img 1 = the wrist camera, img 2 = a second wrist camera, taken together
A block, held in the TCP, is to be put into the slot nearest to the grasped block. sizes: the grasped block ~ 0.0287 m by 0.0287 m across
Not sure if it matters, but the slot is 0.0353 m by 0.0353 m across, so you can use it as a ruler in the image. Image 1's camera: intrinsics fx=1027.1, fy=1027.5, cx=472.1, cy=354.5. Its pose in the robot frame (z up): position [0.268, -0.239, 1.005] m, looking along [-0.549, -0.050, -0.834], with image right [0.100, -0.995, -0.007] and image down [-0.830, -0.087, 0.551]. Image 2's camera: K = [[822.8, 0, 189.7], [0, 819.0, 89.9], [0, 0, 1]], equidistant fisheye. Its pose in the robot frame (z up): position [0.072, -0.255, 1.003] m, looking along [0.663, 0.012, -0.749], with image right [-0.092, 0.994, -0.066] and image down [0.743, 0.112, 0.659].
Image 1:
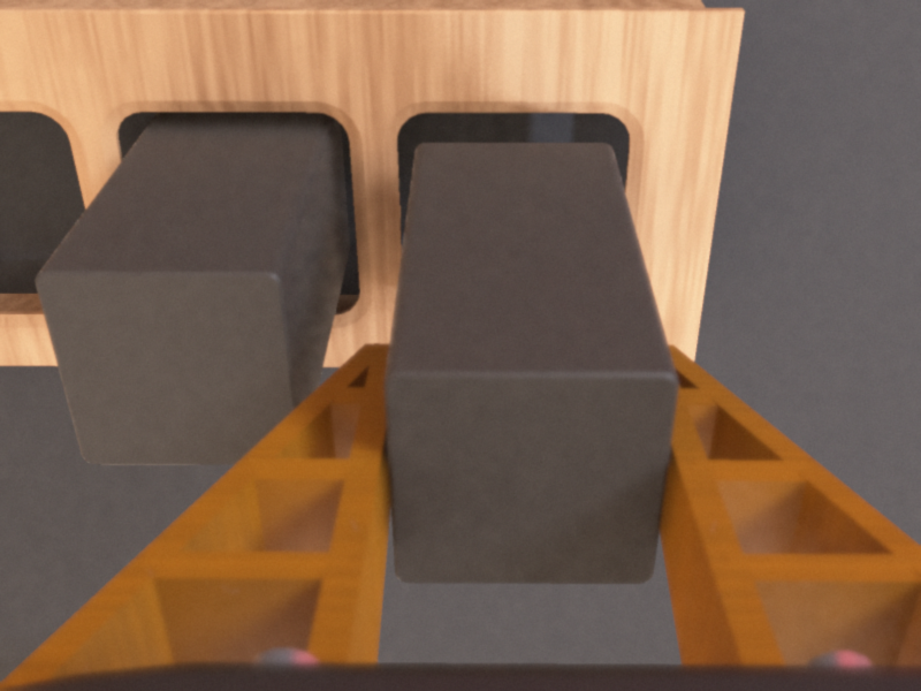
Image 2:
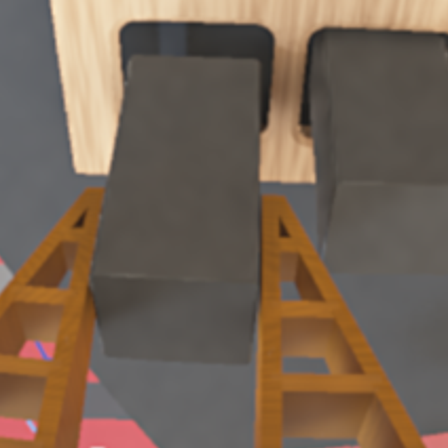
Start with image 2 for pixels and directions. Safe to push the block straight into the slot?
Yes. It's lined up and straight, so slide it straight in.
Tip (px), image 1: (512, 231)
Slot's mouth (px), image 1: (511, 222)
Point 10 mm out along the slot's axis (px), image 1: (513, 252)
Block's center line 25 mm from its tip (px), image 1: (517, 317)
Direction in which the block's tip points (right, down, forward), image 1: [0.01, -0.55, 0.83]
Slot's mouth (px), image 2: (196, 84)
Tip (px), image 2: (195, 104)
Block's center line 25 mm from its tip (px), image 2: (187, 185)
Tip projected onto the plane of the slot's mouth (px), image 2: (196, 88)
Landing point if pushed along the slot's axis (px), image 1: (511, 215)
